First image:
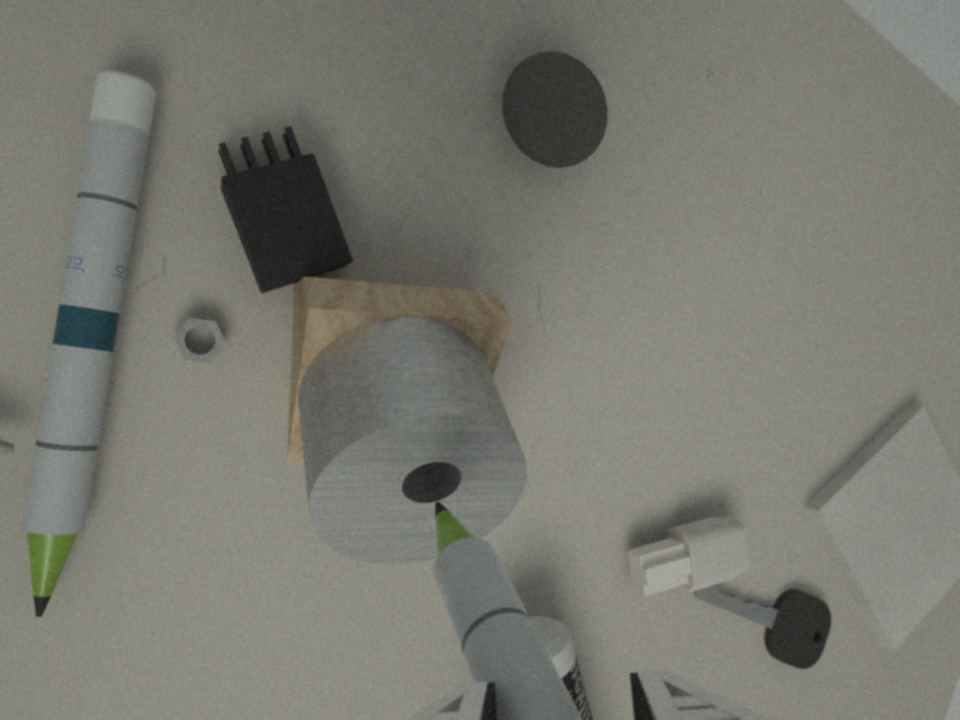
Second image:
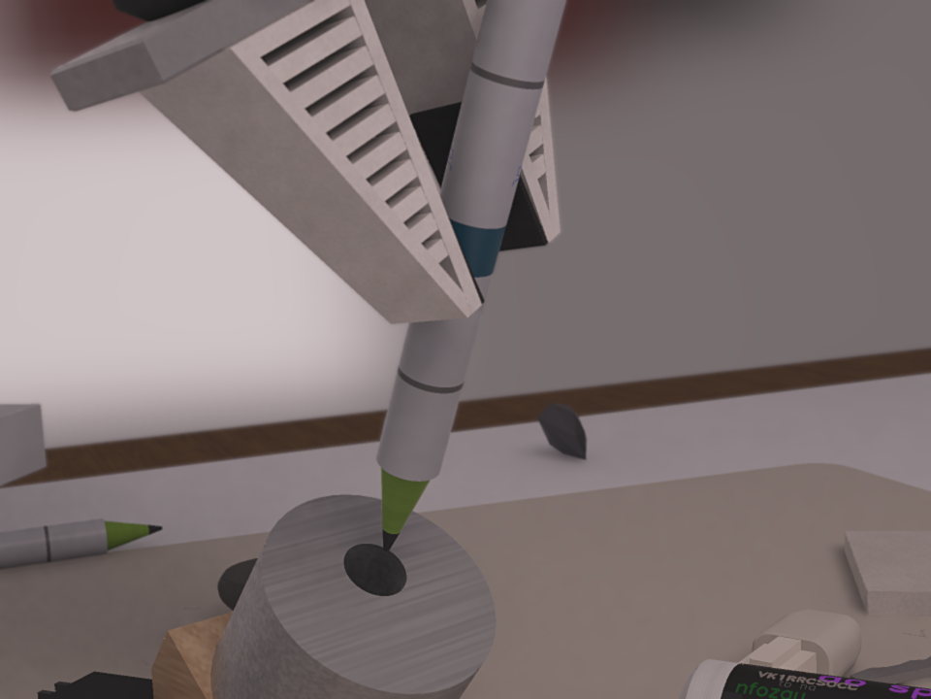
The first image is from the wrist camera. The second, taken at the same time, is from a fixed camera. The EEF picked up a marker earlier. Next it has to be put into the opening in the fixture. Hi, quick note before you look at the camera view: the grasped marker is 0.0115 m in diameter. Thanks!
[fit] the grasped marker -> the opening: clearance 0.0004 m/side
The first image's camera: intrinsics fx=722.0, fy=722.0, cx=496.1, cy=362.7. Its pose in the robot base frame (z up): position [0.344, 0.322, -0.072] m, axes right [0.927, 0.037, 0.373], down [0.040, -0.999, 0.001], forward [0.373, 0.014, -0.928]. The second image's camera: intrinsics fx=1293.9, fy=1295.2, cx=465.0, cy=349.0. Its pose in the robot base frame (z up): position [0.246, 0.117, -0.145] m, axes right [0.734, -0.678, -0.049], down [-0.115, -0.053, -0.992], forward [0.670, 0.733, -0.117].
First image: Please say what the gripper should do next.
Tilt the marker's back end 5.8 degrees to the left and 13.9 degrees away from the viewer, pivoting on its leading end. Then push it straight in.
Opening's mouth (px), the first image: [432, 482]
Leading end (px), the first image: [437, 504]
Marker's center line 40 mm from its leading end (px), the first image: [507, 659]
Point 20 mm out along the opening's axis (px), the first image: [454, 565]
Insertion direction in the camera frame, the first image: [-0.27, -0.63, 0.73]
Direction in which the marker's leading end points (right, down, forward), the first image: [-0.33, -0.41, 0.85]
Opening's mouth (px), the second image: [375, 569]
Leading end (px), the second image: [386, 549]
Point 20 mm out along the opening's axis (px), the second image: [415, 495]
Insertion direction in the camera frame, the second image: [-0.39, 0.74, 0.55]
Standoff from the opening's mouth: 5.5 mm
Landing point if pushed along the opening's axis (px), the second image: [375, 569]
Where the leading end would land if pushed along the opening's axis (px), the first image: [432, 482]
